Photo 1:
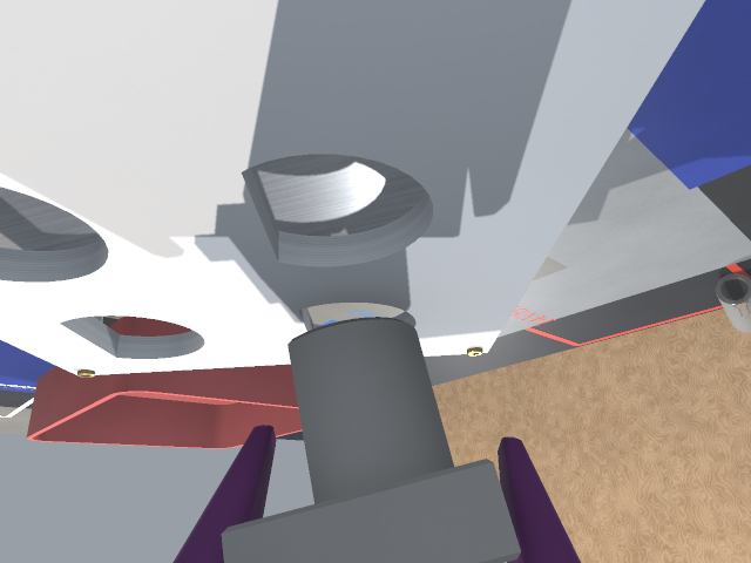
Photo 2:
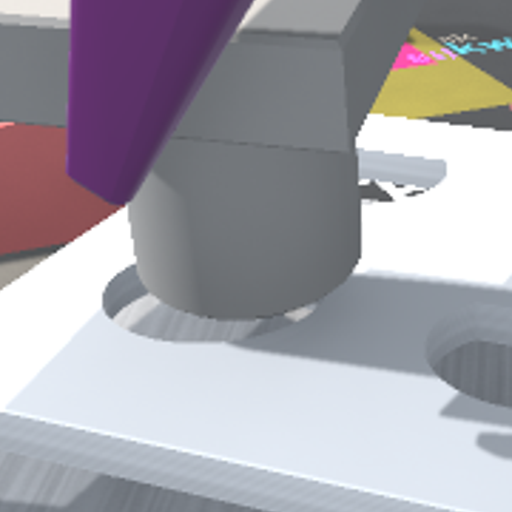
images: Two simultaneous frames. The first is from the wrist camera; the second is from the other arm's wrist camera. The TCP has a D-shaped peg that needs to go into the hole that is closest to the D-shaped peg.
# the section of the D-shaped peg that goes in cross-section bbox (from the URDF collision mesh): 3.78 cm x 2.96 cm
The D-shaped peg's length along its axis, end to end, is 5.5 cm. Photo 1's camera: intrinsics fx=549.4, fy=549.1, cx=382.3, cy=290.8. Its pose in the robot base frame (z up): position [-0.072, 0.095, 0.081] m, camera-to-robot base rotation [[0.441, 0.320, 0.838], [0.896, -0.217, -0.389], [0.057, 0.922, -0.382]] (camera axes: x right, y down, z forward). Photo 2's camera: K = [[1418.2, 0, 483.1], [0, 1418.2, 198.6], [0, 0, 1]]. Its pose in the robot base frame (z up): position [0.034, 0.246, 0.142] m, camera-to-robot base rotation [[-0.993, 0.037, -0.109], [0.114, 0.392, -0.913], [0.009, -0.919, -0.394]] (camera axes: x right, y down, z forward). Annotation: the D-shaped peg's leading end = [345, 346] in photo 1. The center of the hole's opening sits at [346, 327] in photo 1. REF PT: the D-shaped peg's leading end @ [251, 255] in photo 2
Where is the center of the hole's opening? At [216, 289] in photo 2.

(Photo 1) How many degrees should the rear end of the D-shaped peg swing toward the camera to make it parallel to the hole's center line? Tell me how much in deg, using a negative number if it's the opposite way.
-3

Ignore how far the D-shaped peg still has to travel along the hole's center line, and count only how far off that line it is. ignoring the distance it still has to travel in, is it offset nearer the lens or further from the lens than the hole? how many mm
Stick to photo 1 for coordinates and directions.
nearer the lens, 7.2 mm

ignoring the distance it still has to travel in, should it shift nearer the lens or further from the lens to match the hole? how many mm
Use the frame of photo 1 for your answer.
further from the lens, 7.2 mm

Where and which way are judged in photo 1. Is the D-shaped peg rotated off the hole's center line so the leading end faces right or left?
Left

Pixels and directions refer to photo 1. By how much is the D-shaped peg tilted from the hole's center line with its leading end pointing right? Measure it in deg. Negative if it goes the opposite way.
-10

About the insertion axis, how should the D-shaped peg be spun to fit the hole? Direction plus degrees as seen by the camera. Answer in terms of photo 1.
CW 9°

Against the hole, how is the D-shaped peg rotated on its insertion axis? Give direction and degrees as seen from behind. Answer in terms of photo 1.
Anticlockwise 9°

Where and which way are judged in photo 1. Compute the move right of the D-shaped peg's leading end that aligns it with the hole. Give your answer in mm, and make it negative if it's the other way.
+0.5
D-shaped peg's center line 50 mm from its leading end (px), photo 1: [390, 555]
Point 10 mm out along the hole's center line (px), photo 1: [347, 362]
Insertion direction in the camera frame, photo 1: [-0.06, -0.92, 0.38]
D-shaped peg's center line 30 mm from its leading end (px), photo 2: [233, 99]
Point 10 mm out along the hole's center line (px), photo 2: [212, 236]
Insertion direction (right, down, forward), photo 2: [-0.01, 0.92, 0.39]
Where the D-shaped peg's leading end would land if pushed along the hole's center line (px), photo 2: [253, 295]
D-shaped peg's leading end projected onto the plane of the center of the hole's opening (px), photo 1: [344, 319]

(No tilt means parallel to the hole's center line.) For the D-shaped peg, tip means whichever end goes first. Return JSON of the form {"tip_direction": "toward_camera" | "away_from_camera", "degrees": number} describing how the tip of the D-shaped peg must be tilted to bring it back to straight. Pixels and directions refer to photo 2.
{"tip_direction": "toward_camera", "degrees": 10}

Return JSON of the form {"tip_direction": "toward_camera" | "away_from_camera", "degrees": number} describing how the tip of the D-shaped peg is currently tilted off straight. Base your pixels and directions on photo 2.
{"tip_direction": "away_from_camera", "degrees": 10}
